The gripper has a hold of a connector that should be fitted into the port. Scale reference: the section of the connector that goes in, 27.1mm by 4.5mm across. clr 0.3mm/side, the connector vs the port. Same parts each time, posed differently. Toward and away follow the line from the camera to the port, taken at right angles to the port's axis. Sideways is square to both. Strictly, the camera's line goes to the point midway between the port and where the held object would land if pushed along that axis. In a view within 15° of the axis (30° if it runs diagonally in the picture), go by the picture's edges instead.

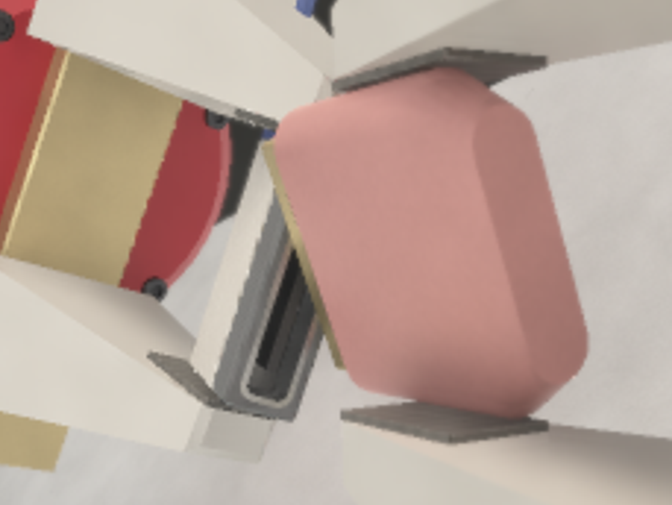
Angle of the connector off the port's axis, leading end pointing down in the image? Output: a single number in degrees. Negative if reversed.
10.5
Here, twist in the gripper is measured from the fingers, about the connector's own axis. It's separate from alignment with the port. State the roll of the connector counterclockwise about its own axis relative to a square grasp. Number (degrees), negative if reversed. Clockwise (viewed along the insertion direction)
19.5
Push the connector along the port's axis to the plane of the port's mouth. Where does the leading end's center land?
(312, 253)
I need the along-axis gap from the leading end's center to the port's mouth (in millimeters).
1 mm

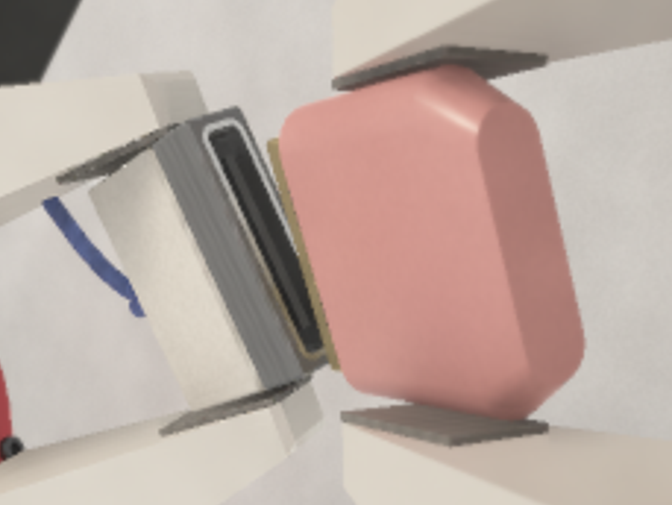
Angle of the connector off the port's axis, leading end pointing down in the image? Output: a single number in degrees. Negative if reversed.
-11.0
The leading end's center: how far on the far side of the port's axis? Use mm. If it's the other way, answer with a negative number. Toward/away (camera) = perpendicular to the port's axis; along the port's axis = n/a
1
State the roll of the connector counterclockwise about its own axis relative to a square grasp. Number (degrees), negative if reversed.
16.7
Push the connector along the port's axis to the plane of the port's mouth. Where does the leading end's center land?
(289, 265)
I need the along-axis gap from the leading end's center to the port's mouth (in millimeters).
5 mm

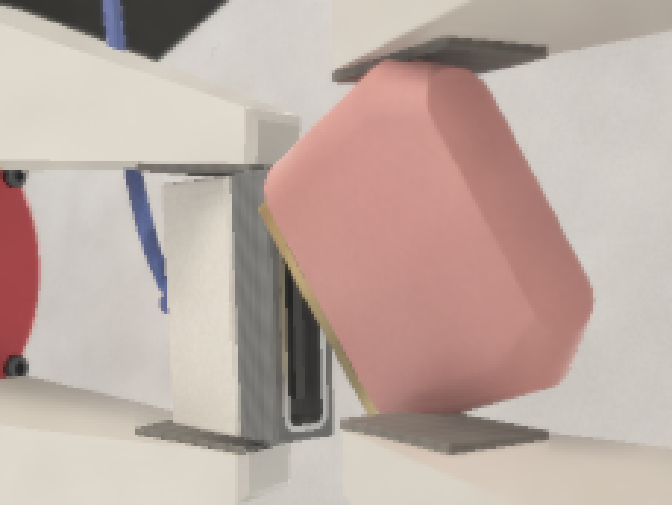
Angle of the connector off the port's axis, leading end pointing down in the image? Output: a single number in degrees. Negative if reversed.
14.7
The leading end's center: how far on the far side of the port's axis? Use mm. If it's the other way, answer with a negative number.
0
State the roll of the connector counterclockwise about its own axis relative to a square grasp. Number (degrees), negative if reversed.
21.9
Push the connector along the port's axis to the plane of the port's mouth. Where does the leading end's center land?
(302, 305)
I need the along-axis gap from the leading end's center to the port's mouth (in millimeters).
5 mm

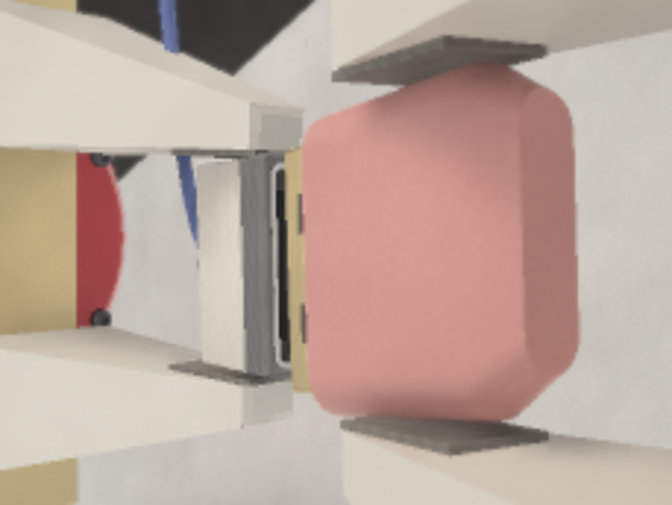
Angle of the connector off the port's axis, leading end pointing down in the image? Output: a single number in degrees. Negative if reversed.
6.4
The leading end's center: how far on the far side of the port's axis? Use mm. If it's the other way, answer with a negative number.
-15
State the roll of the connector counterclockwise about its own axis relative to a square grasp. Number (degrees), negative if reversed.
-3.6
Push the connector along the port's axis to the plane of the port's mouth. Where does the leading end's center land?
(197, 268)
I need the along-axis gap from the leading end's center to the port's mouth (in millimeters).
29 mm

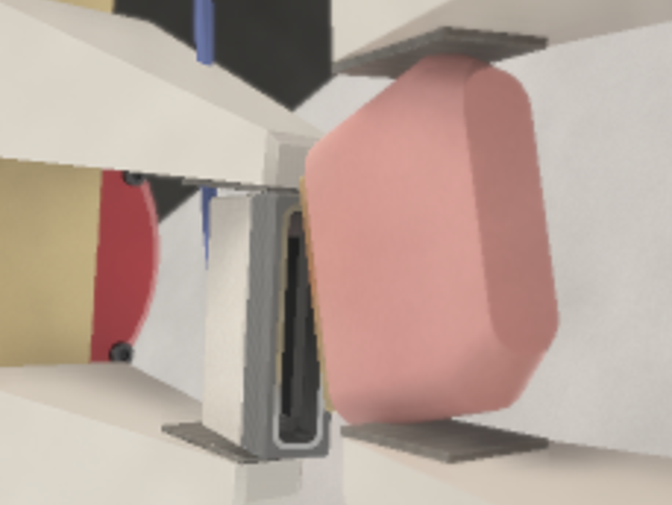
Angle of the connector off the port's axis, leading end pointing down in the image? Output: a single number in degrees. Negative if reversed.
13.9
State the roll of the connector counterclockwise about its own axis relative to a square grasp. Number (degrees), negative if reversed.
-0.1
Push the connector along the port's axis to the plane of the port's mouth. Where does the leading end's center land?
(306, 289)
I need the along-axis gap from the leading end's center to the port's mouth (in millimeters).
6 mm

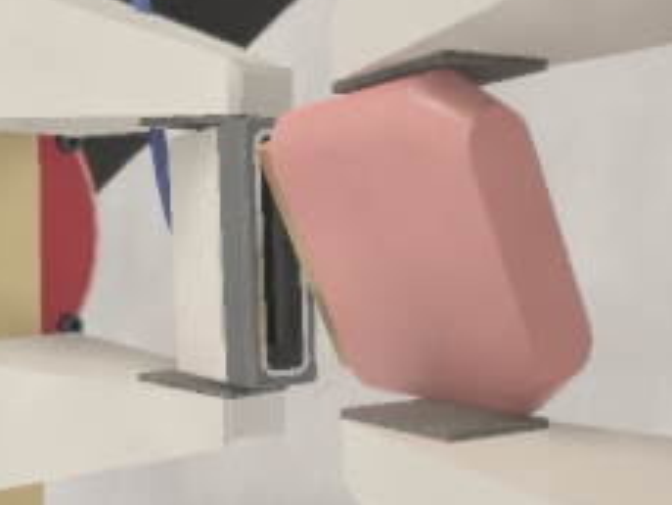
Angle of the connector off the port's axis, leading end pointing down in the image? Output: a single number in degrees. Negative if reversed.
0.0
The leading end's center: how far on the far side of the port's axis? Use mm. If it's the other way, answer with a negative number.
0
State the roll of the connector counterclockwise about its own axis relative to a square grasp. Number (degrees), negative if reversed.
22.6
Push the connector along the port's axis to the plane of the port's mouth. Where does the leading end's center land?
(281, 255)
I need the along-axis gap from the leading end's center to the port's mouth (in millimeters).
8 mm

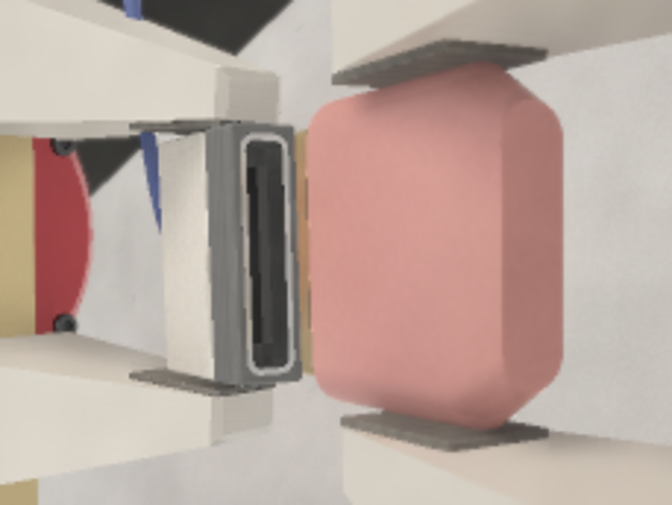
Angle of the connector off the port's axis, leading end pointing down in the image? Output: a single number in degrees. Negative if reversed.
0.0
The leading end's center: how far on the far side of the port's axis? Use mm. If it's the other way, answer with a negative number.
0
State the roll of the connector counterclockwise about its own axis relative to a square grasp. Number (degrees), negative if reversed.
0.0
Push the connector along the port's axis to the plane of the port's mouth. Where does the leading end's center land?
(267, 255)
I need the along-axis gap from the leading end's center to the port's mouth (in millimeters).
11 mm

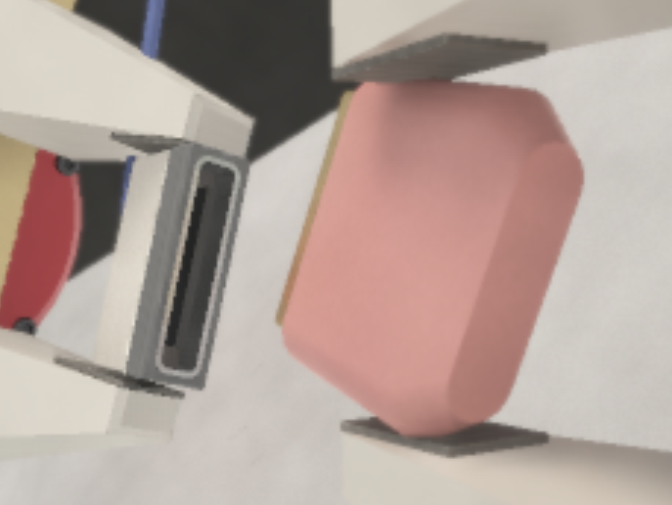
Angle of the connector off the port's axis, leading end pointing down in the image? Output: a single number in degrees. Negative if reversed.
-12.5
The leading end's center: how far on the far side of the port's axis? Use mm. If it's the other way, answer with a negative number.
5
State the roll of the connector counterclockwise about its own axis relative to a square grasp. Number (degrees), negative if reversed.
-15.0
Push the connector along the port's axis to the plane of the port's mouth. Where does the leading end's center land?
(232, 224)
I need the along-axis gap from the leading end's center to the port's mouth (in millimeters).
25 mm
